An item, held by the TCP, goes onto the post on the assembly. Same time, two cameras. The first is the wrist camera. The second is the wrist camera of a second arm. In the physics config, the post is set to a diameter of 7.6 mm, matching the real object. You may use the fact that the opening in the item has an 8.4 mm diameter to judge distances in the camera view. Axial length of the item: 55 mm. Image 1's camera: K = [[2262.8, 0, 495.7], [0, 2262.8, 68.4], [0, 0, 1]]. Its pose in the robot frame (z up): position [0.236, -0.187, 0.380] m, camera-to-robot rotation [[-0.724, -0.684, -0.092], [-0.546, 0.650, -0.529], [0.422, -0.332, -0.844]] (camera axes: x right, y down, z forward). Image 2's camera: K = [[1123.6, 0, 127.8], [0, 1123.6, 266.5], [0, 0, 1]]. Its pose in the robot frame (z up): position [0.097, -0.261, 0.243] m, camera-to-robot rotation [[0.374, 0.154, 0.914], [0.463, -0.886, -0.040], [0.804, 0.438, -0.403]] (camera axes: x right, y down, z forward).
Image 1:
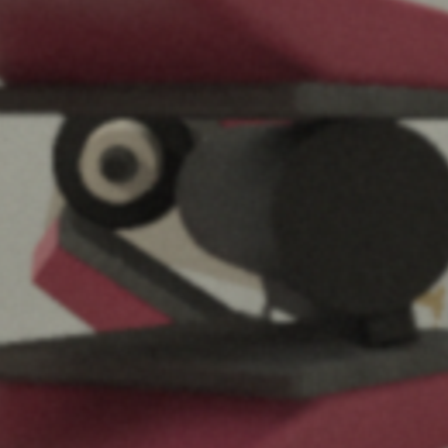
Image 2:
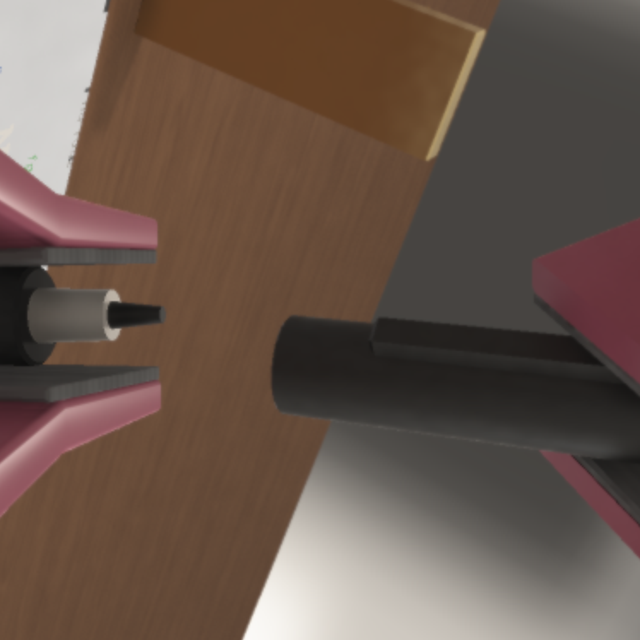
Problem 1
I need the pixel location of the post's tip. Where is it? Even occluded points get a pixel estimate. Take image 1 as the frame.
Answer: [114, 168]

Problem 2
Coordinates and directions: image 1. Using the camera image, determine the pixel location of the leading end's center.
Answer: [246, 194]

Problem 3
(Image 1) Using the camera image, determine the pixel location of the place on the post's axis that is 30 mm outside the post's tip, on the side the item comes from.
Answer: [96, 188]

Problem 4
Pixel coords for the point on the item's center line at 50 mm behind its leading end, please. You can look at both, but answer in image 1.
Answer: [353, 213]

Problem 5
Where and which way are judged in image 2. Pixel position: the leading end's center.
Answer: [287, 364]

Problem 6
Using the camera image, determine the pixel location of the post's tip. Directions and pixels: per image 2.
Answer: [162, 314]

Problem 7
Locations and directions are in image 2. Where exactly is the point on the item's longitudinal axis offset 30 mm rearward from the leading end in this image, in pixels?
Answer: [559, 396]

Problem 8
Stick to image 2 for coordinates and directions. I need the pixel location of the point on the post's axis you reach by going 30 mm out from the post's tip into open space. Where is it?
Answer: [393, 312]

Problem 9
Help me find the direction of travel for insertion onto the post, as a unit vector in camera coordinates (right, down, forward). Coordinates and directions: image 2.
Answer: [-0.93, 0.02, 0.38]

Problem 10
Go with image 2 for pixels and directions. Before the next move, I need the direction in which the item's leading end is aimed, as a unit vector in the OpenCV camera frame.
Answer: [-0.89, -0.08, 0.44]

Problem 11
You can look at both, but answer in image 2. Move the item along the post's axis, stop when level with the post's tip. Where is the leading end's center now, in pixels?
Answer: [134, 362]

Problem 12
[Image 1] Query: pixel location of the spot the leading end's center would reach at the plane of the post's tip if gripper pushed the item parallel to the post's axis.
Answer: [244, 181]

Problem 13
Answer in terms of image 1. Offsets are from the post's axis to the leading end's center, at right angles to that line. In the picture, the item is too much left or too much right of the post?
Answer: Too much right

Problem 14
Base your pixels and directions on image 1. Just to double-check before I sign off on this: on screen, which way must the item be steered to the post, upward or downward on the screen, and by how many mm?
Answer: Upward, 1.2 mm

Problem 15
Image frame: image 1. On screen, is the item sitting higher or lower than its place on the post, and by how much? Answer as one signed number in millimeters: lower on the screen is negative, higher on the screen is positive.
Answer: -1.2 mm

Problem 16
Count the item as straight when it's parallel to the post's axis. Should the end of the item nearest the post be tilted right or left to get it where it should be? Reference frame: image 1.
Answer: right

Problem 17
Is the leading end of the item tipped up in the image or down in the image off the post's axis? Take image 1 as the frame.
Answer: down

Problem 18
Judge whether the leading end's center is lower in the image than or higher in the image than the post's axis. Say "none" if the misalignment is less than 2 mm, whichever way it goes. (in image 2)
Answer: lower
